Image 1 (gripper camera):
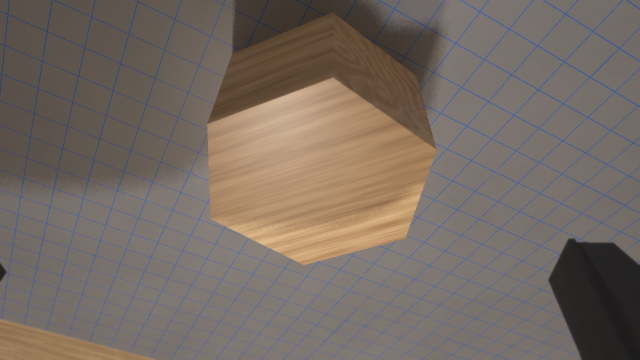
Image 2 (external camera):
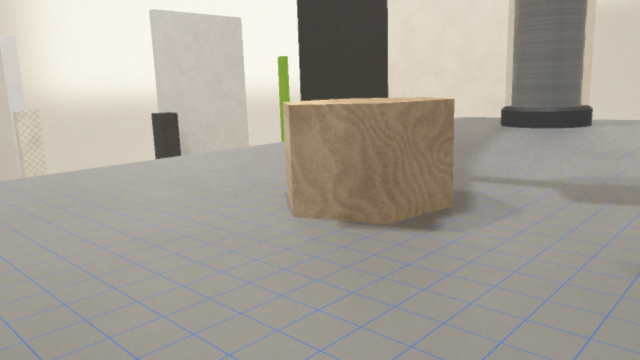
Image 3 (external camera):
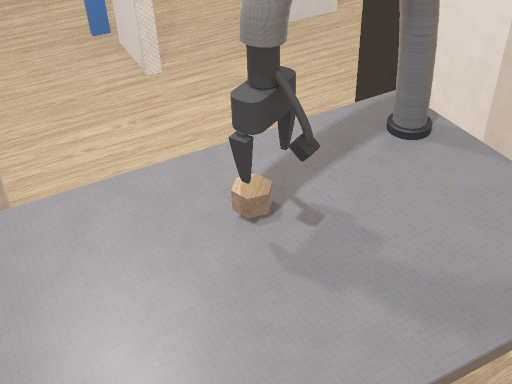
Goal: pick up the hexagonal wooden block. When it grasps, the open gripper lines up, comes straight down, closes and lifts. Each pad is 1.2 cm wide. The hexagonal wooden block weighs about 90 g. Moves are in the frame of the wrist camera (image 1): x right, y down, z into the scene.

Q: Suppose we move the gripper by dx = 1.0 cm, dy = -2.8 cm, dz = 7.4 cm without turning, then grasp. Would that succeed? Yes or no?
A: Yes

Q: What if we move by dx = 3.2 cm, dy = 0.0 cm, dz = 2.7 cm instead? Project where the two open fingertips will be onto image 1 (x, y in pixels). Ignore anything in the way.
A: (200, 235) and (634, 240)

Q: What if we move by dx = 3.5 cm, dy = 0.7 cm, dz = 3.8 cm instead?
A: (220, 255) and (617, 260)

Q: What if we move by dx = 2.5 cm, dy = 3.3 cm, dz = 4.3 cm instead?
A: (189, 346) and (571, 353)

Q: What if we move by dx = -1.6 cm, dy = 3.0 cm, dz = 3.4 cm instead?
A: (23, 346) and (430, 353)
